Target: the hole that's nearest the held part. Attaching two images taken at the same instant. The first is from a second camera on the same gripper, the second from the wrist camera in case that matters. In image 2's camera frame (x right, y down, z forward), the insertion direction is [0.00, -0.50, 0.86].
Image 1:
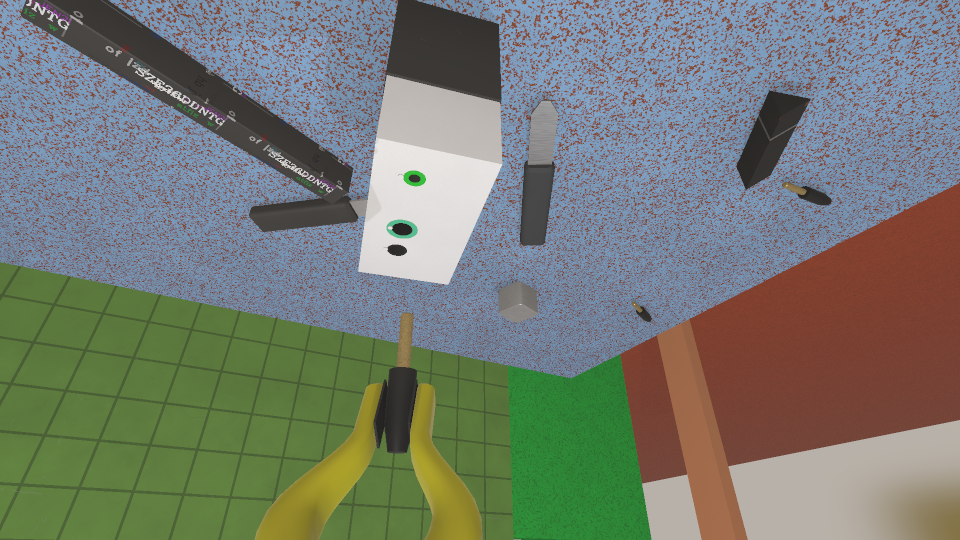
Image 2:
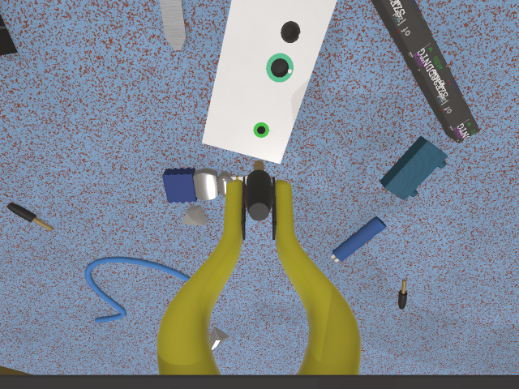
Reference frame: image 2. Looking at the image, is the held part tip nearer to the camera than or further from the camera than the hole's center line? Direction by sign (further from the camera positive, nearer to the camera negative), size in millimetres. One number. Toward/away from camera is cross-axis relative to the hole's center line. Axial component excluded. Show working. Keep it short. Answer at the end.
Image 2: tip at (258, 164), hole at (261, 130)
Image 1: tip at (407, 313), hole at (414, 178)
Let g be the gap along the axis, d the offset away from image 2's camera, and s the offset to the right in image 2
s ≈ -1.2 mm
In image 2 it looks 12.8 mm out along the axis: 0.31 g + 0.95 d + 0.01 s = 12.8
In image 1 it looks 41.7 mm out along the axis: 0.73 g - 0.67 d + 0.13 s = 41.7
Solving: g = 53.6 mm, d = -4.0 mm
=> -4.0
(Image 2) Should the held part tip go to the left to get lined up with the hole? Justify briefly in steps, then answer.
Tip at (258, 164), hole at (261, 130)
Gap along the axis ≈ 53.9 mm
Pushed straight in, it lands at (258, 123)
Its miss has a component of 2.3 px to the left
Scale that way ≈ 1.91 px/mm
Offset = 2.3 / 1.91 = 1.2 mm
=> No
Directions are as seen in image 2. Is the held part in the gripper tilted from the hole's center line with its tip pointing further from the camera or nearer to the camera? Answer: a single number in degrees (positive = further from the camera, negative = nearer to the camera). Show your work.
If it were straight, the held part would be seen about 24° from end-on
It's seen about 18° from end-on
Its rear end leans 24 - 18 = 6° nearer to the camera, so its tip points further from the camera
=> 6
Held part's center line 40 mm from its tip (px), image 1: (397, 449)
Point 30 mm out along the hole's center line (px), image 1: (407, 244)
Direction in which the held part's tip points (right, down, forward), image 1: [0.00, -0.89, 0.45]
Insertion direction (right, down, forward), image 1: [0.00, -0.84, 0.54]
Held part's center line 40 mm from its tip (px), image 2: (258, 210)
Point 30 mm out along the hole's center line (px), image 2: (261, 151)
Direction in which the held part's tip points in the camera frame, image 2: [0.00, -0.41, 0.91]
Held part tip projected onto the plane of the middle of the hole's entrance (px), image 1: (419, 185)
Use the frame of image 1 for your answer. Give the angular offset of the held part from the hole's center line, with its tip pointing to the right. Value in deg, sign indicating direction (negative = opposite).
-1
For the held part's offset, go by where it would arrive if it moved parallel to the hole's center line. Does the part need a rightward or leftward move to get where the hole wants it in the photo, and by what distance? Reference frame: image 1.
Leftward, 1.9 mm
